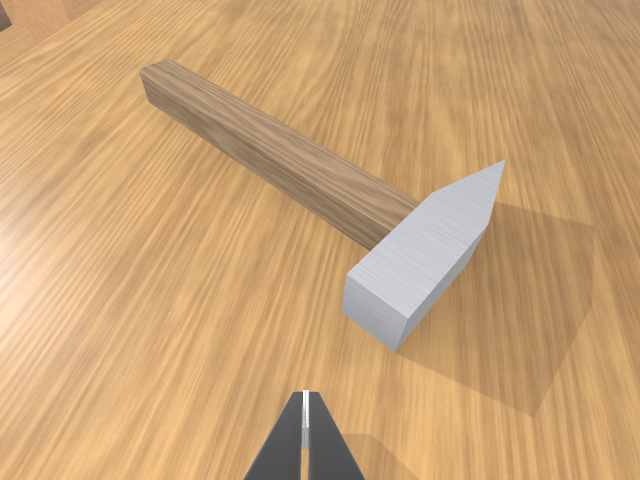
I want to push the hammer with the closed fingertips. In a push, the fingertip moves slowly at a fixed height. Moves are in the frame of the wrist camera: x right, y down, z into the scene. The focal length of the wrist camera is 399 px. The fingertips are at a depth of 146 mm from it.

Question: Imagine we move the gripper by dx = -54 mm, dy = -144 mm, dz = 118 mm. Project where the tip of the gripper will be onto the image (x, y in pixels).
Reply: [230, 110]

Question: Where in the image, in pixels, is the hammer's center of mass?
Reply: [406, 235]

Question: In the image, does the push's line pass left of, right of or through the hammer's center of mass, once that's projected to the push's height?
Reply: Left of it

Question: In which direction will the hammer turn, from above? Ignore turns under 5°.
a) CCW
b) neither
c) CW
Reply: c

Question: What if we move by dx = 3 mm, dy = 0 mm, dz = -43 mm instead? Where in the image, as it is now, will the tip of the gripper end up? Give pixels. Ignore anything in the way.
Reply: [312, 467]

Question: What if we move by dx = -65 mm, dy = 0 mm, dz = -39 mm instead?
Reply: [59, 457]

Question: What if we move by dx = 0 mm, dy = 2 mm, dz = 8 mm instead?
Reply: [306, 397]

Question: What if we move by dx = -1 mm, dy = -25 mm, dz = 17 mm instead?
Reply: [306, 321]
